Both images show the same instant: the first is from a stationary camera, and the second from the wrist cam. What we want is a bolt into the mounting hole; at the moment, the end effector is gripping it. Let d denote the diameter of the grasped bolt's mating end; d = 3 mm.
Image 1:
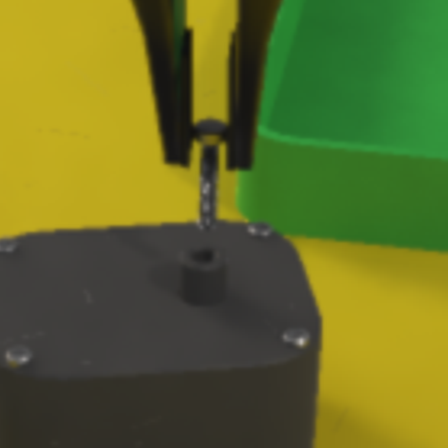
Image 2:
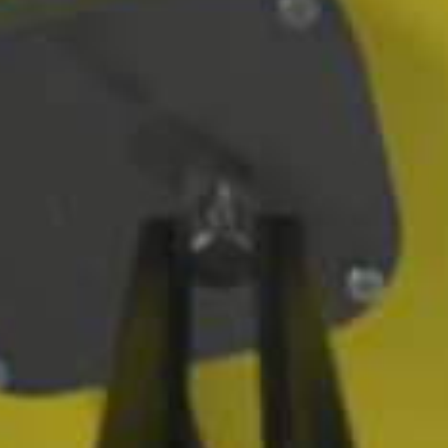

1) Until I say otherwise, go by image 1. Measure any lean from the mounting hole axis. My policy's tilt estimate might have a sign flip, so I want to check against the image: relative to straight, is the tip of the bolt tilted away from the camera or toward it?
The tip is tilted toward the camera.
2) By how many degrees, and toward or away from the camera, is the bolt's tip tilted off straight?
3 degrees, toward the camera.
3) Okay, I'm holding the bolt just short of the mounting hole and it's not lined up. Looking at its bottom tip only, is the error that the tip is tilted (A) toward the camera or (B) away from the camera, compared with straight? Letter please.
A
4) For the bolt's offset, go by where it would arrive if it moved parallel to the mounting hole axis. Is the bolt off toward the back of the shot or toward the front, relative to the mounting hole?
Toward the back
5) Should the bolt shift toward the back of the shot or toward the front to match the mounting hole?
Toward the front
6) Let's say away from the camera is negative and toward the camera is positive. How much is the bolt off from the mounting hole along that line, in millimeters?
-2.8 mm
